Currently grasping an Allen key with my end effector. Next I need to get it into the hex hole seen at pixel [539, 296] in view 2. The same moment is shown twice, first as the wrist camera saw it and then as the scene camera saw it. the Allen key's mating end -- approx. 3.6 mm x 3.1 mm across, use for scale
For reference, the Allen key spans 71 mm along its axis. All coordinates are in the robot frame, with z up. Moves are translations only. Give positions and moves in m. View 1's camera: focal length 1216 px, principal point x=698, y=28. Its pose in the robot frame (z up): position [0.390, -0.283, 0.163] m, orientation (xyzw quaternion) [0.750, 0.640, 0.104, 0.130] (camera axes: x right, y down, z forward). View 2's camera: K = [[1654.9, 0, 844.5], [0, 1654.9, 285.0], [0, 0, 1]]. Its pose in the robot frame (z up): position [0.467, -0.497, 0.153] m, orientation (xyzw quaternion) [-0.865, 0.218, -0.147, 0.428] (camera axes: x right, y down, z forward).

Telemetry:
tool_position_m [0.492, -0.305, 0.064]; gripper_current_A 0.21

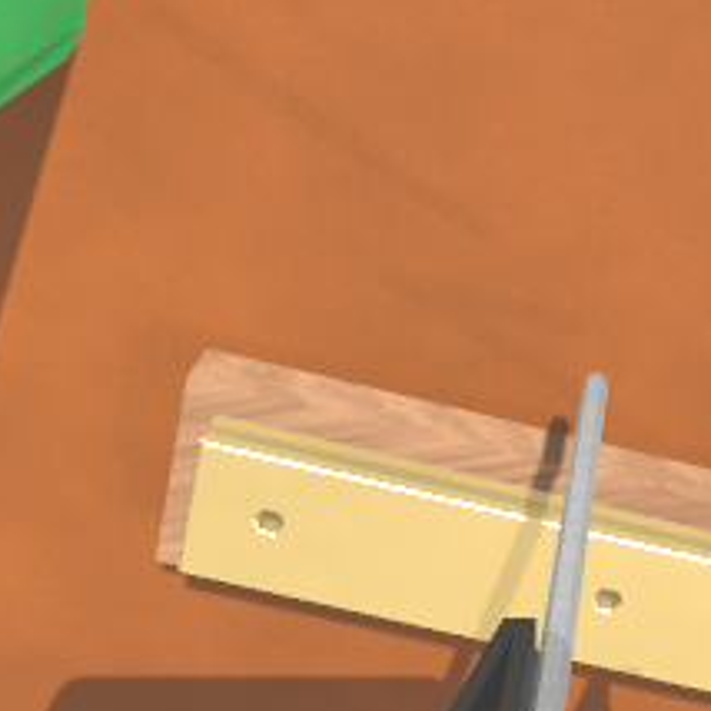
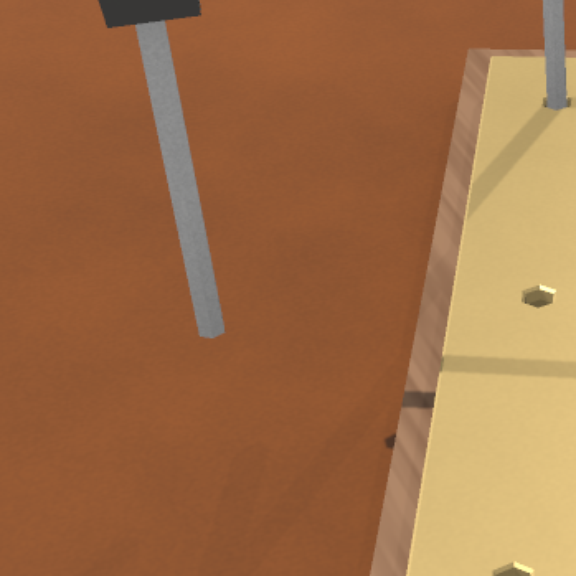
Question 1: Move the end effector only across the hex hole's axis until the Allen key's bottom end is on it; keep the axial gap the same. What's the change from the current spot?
[0.042, -0.006, 0.000]
